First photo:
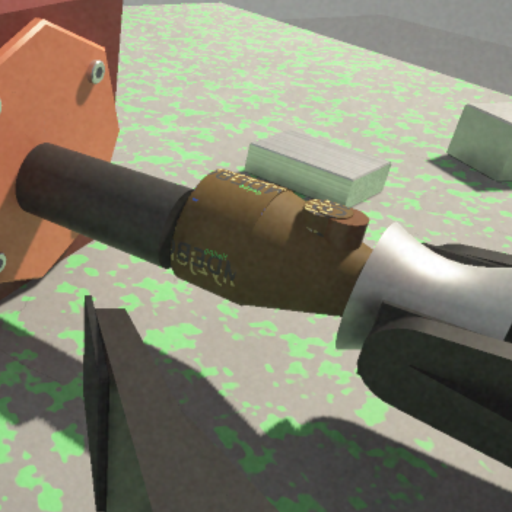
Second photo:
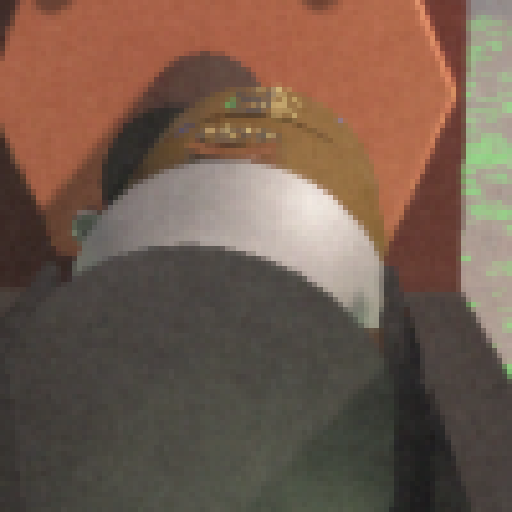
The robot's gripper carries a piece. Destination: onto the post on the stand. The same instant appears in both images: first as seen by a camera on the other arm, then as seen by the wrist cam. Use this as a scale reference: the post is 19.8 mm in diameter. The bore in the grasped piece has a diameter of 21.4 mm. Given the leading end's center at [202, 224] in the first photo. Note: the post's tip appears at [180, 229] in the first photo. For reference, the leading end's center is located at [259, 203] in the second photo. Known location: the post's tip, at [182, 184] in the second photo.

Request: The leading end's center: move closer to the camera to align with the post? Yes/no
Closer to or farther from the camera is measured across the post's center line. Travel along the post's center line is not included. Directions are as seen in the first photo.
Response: yes

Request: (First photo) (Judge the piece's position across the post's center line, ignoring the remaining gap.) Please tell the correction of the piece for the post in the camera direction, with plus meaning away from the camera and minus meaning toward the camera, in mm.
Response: -9.2 mm

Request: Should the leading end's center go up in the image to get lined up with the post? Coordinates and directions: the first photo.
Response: no

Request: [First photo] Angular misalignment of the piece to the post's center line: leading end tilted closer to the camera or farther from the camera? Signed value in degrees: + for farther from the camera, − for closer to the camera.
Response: 2

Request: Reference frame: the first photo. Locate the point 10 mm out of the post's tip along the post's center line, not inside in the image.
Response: [219, 244]

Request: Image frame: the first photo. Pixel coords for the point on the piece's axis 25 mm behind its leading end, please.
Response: [300, 262]

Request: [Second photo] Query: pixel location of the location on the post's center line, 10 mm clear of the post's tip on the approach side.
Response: [174, 206]

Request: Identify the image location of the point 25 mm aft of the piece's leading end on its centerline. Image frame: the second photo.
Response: [241, 269]

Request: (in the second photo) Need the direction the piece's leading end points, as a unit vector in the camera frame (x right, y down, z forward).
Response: [0.03, -0.26, 0.96]

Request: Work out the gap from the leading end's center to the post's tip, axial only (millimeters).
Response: 1.1

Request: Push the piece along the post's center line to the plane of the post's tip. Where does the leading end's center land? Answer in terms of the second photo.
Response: [259, 201]

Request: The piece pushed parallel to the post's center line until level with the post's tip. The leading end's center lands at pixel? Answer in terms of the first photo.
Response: [198, 223]

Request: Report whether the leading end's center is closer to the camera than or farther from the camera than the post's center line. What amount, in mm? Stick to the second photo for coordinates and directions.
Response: 0.1 mm farther

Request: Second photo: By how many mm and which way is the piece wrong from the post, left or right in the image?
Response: 9.6 mm right

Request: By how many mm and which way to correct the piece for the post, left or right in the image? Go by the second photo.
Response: 9.6 mm left
